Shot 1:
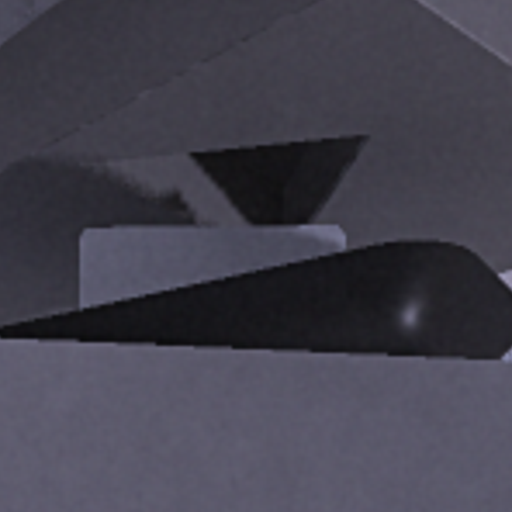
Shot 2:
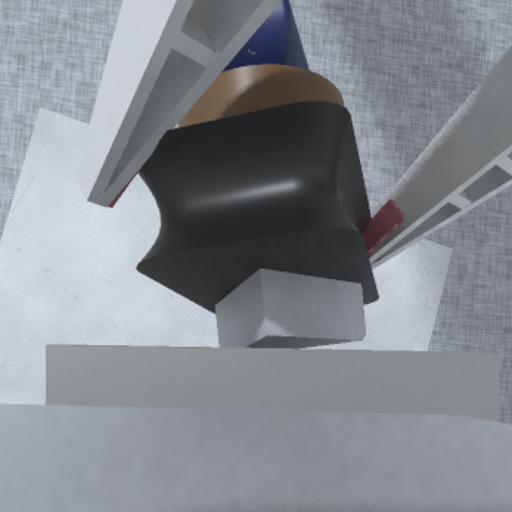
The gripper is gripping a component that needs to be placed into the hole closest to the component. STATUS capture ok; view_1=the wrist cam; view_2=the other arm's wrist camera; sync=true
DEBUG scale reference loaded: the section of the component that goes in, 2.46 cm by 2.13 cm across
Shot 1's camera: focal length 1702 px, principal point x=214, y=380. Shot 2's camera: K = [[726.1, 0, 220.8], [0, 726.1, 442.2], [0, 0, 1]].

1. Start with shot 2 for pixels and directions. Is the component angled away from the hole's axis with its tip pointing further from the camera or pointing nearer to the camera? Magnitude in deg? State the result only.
Further, 1 deg
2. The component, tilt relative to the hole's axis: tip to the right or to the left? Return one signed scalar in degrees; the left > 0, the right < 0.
-6
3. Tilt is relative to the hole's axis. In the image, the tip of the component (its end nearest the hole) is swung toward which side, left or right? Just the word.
right
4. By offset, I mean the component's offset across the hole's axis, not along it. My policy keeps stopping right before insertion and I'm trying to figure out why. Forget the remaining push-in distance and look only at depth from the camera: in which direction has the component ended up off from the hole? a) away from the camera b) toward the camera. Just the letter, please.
a
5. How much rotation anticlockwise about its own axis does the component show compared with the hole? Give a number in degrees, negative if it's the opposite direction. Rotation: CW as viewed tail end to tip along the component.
-18
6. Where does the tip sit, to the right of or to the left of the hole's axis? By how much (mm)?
Left, 0.6 mm
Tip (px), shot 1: x=209, y=254
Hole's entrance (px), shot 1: x=244, y=192
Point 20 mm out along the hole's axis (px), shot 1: x=236, y=384
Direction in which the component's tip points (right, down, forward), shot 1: [-0.03, -0.95, 0.31]
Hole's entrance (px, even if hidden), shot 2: x=287, y=376
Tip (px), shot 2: x=284, y=345
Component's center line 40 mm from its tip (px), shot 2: x=259, y=90
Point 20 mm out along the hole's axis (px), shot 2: x=289, y=243
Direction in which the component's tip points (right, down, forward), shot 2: [0.10, 1.00, 0.00]
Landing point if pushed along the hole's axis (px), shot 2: x=284, y=379
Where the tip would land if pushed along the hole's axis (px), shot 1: x=211, y=206
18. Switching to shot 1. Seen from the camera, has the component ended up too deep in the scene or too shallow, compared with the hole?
Too deep
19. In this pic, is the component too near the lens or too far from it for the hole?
Too far
